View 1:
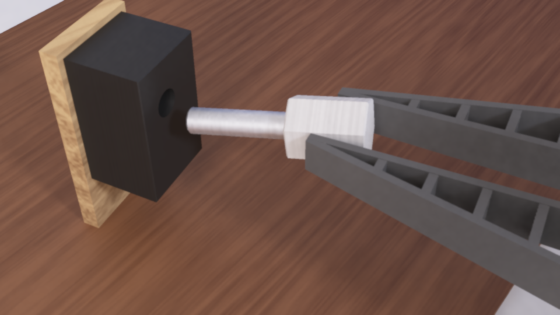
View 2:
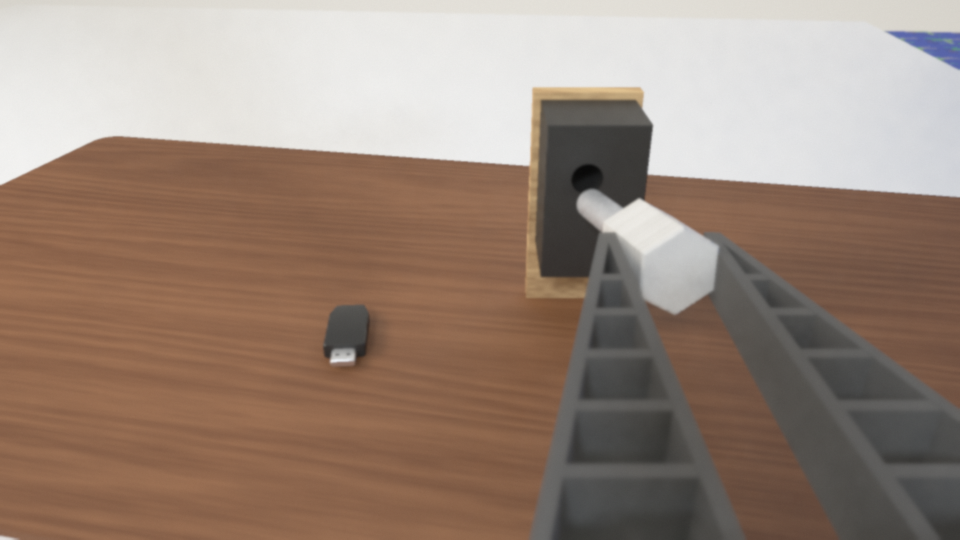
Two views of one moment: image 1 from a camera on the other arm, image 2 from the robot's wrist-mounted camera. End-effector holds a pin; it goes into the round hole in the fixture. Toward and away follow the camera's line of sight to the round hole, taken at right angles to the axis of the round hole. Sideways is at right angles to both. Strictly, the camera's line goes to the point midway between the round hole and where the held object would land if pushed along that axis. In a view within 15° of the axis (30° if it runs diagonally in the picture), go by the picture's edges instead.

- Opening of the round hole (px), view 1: (166, 103)
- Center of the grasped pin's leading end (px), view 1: (190, 120)
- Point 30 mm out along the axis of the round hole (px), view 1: (246, 128)
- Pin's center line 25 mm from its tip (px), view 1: (261, 124)
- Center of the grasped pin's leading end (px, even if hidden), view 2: (589, 202)
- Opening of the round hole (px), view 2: (587, 179)
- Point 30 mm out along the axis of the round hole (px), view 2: (601, 218)
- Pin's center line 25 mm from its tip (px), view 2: (621, 227)
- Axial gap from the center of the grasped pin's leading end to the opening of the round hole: 0.009 m
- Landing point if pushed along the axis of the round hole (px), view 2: (586, 192)
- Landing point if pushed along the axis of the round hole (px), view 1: (168, 113)
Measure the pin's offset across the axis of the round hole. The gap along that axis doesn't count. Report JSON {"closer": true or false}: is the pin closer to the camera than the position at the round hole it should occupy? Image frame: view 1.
{"closer": false}
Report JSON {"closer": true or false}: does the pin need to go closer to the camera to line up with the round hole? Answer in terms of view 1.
{"closer": true}
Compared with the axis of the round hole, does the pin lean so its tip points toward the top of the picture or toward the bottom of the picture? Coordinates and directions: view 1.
Down
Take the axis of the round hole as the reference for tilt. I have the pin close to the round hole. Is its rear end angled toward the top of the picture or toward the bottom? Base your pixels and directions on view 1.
Top
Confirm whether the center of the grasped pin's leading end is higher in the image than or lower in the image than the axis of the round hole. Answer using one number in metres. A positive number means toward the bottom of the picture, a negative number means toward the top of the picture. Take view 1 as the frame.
0.003
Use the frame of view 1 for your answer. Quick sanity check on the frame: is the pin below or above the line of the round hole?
Below
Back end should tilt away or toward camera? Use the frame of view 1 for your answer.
toward
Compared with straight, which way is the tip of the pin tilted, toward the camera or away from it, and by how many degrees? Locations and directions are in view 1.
Toward the camera, 4°
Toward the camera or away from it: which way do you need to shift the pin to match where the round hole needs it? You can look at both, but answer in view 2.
Toward
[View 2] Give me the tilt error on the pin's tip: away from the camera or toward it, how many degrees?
Away from the camera, 3°
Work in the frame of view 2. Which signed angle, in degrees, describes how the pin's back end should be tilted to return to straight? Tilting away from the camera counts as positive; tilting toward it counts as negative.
+3°
